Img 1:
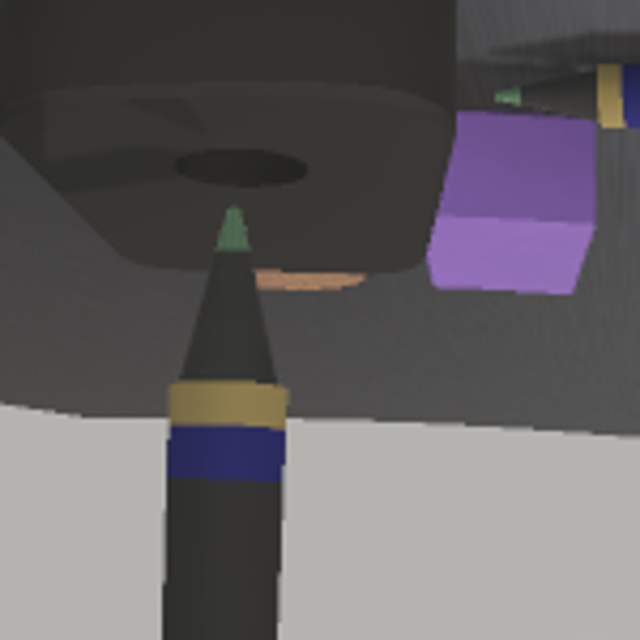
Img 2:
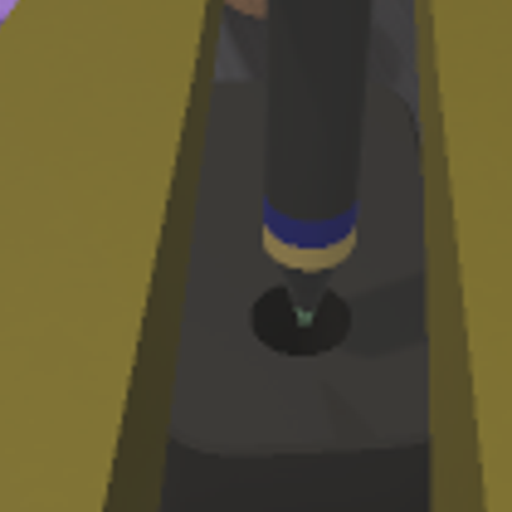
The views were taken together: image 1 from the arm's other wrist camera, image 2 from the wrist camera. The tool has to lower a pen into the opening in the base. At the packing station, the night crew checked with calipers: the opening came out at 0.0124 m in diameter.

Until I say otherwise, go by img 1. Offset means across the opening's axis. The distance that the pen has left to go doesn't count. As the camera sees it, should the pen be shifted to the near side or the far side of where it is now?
the far side
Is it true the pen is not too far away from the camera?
Yes
